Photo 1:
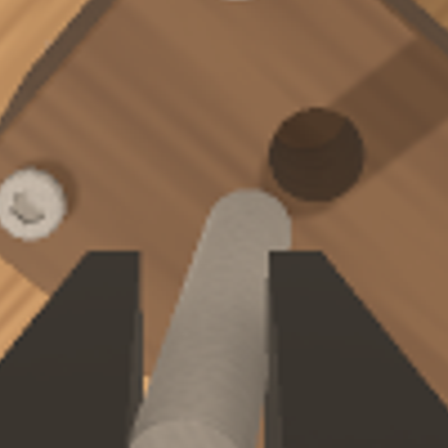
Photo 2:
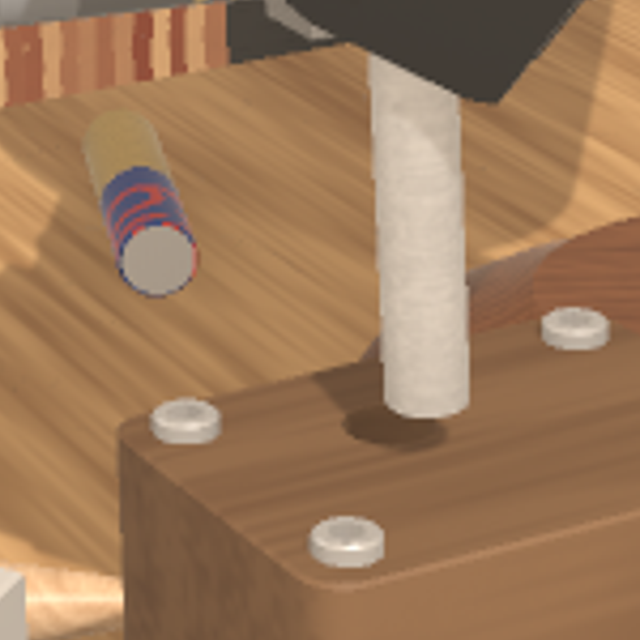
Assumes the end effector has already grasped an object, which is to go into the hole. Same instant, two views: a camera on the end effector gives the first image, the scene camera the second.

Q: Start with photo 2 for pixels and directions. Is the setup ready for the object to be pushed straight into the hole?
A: Not yet. Swing the object's rear end 4° away from the viewer, pivoting on its tip. Move the object 3.2 mm to the left and 7.0 mm away from the viewer. Then push it straight in.
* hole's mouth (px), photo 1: (316, 155)
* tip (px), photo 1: (248, 231)
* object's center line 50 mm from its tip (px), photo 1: (195, 435)
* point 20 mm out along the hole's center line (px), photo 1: (329, 210)
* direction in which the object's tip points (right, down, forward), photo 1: [0.08, -0.28, 0.96]
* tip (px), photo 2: (427, 397)
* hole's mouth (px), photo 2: (389, 424)
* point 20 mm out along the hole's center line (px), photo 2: (386, 207)
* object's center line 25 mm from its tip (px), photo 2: (415, 124)
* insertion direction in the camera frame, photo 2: [0.07, 0.95, 0.29]
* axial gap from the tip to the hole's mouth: 5.7 mm
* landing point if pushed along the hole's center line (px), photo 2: (428, 460)
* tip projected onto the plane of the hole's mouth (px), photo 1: (247, 215)
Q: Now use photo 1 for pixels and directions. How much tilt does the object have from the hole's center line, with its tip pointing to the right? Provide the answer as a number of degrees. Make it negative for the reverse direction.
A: 4
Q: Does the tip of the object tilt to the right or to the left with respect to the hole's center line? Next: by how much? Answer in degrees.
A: right, 4°
